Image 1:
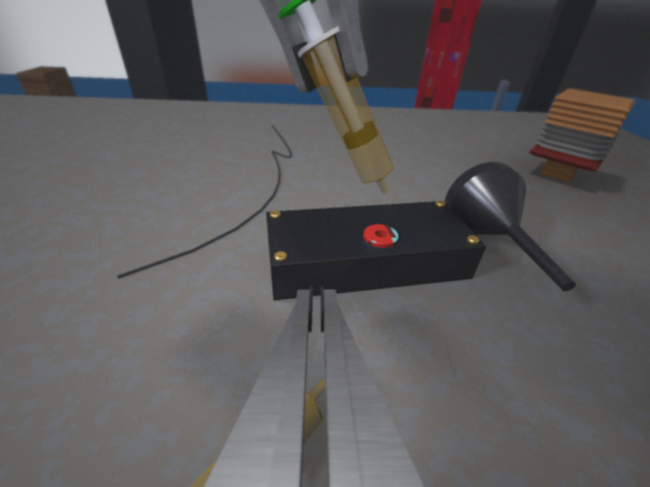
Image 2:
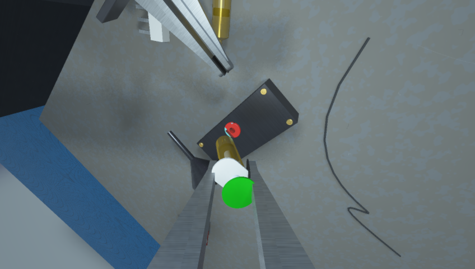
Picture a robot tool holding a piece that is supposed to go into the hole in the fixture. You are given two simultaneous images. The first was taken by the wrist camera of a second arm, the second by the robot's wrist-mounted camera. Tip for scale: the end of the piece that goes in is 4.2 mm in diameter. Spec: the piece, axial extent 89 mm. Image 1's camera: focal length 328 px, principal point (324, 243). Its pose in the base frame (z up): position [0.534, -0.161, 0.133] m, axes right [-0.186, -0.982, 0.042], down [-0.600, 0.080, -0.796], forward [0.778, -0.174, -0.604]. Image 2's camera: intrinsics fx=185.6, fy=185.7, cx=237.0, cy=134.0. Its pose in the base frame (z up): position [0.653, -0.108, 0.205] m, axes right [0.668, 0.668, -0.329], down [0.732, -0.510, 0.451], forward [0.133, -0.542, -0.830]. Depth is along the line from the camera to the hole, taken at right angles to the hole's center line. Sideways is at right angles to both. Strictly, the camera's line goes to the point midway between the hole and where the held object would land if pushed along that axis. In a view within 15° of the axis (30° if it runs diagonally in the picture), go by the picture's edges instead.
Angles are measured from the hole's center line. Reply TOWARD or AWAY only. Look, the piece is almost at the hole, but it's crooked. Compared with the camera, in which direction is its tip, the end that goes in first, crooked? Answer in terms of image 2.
AWAY
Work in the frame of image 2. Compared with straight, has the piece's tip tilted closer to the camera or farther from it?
Farther from the camera.
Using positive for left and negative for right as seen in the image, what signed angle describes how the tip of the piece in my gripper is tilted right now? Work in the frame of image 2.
18°
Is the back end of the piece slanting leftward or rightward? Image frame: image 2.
It slants rightward.
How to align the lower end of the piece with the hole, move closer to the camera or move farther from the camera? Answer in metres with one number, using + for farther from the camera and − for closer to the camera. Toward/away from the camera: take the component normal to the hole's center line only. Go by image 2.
+0.002
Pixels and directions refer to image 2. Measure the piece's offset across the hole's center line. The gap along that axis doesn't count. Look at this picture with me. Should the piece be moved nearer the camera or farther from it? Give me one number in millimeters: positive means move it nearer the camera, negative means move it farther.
-2 mm
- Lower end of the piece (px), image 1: (385, 192)
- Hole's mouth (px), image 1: (381, 233)
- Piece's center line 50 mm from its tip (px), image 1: (343, 97)
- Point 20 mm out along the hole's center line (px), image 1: (386, 202)
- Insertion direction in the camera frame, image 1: [-0.04, 0.80, 0.60]
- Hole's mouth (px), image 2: (232, 130)
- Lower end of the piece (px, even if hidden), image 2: (223, 139)
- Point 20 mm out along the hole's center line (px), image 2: (225, 138)
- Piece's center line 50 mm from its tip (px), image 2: (230, 162)
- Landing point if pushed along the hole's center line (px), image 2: (232, 128)
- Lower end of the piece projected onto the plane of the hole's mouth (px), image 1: (378, 234)
